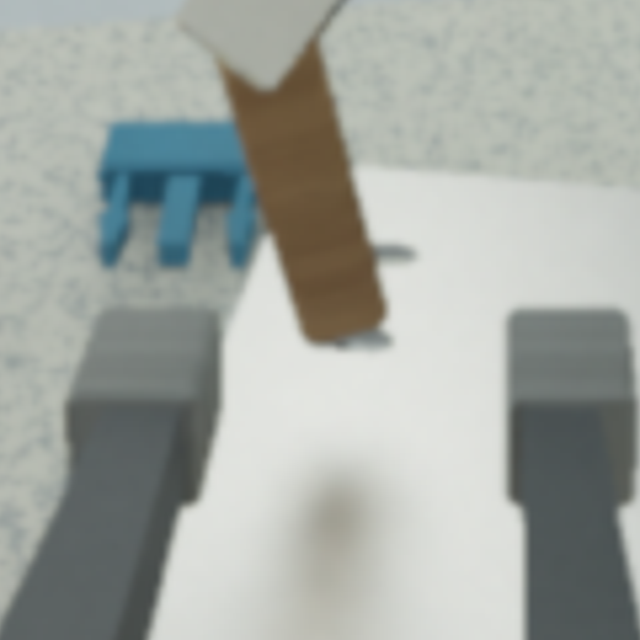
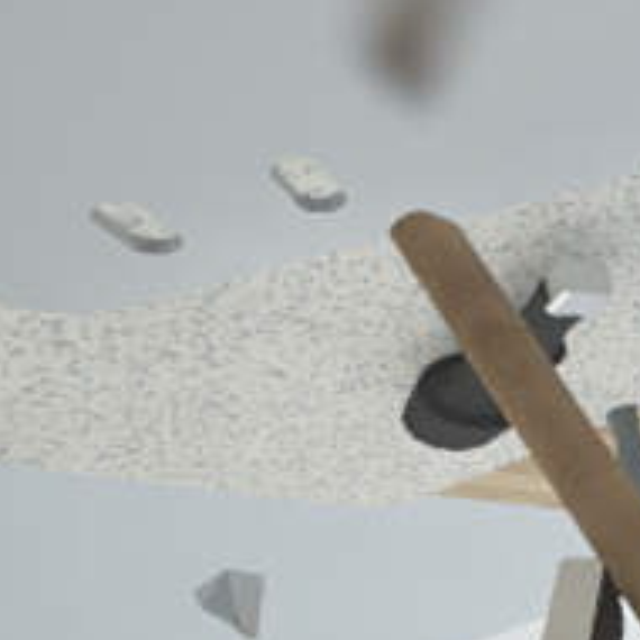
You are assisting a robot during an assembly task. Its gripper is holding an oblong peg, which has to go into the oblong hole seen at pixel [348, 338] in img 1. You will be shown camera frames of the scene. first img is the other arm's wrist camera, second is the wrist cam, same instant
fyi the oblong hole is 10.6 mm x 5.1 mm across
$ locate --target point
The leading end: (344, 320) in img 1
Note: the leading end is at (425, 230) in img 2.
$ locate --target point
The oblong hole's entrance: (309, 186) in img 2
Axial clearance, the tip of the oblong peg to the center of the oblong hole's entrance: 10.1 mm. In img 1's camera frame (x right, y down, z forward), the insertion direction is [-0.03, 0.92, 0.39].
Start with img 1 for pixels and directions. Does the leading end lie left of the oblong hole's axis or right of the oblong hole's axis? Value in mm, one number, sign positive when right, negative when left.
-0.4

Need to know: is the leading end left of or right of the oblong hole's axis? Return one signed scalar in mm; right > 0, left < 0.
-0.4
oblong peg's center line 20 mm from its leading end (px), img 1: (308, 194)

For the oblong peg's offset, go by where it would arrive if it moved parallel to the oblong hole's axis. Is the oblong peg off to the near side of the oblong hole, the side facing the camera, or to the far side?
near

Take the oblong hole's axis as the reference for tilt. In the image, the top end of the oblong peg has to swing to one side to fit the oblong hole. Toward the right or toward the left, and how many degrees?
Toward the right, 10°

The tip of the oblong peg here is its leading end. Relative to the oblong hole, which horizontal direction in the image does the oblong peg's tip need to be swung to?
Left
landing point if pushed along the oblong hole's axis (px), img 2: (410, 150)

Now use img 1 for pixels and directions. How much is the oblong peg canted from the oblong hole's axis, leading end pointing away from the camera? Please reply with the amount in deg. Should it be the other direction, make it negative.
17
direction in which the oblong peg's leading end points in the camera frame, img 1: [0.12, 0.75, 0.65]

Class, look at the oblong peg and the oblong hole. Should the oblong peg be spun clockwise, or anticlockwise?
clockwise

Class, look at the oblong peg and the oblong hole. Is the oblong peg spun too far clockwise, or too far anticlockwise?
anticlockwise
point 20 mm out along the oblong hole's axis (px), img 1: (347, 182)
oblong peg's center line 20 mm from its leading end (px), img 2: (529, 388)
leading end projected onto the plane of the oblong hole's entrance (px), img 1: (345, 400)

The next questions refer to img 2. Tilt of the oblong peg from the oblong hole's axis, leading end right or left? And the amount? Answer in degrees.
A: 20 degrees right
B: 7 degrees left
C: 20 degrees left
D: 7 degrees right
C

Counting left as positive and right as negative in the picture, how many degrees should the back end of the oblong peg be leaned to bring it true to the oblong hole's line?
20°
